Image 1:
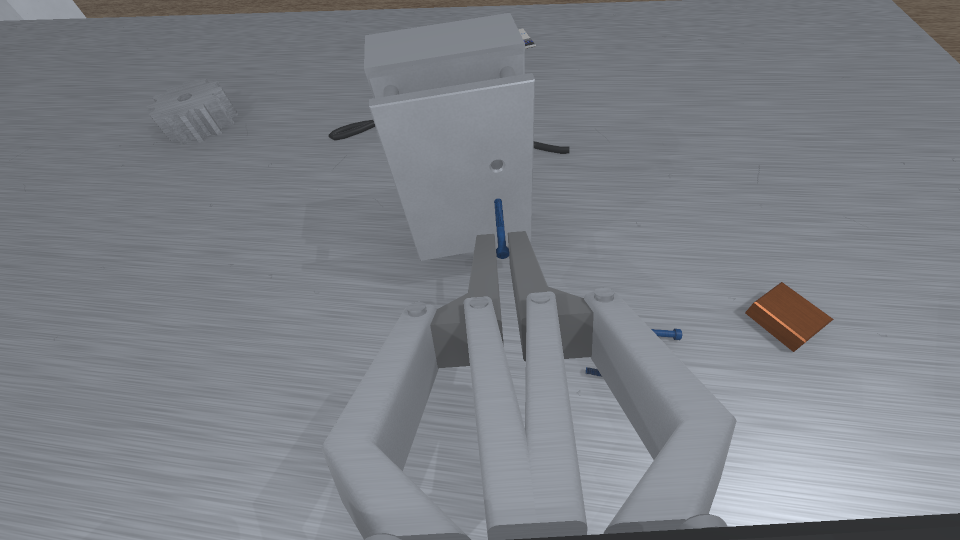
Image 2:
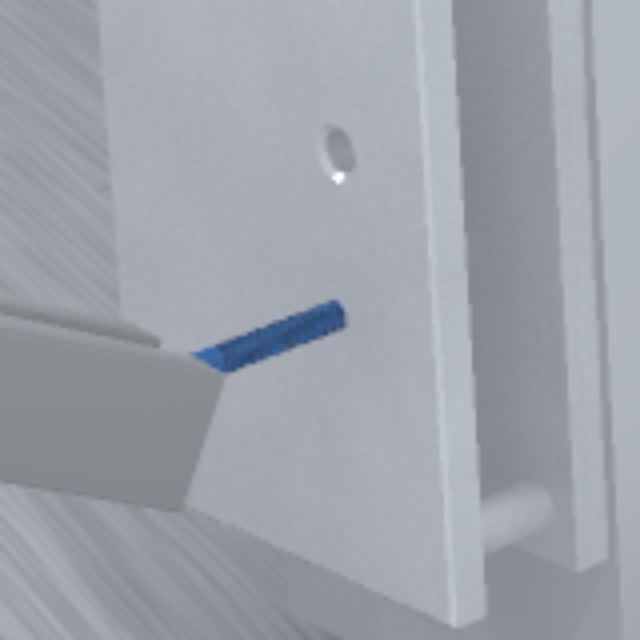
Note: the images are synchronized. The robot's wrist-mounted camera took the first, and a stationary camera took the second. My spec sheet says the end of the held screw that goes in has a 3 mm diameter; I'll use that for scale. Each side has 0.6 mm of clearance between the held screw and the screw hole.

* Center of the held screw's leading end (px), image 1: (497, 200)
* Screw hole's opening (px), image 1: (497, 166)
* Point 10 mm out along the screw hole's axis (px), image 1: (502, 184)
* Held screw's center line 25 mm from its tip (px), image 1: (502, 254)
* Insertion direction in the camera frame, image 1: [-0.16, -0.79, 0.60]
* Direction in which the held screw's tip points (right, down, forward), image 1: [-0.05, -0.83, 0.55]
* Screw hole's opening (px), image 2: (335, 153)
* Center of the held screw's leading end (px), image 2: (338, 314)
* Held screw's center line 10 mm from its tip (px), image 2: (250, 348)
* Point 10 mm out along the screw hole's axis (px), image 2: (253, 181)
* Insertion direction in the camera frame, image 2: [0.75, -0.18, 0.64]
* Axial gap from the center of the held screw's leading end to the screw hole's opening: 0.3 mm
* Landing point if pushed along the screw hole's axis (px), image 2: (341, 313)
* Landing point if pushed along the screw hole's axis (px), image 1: (497, 200)
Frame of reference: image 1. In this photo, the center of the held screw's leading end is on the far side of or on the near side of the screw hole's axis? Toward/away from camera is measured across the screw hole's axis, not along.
Far side
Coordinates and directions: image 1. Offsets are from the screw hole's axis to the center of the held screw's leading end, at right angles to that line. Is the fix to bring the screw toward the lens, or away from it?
Toward the lens, 15.9 mm.
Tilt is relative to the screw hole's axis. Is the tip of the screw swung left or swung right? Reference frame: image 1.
It's swung right.
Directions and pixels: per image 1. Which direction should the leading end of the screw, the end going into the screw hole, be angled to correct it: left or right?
left
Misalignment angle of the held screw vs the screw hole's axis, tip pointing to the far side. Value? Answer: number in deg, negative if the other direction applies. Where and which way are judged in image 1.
-2
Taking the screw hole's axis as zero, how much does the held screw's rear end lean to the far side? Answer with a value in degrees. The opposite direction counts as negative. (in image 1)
2
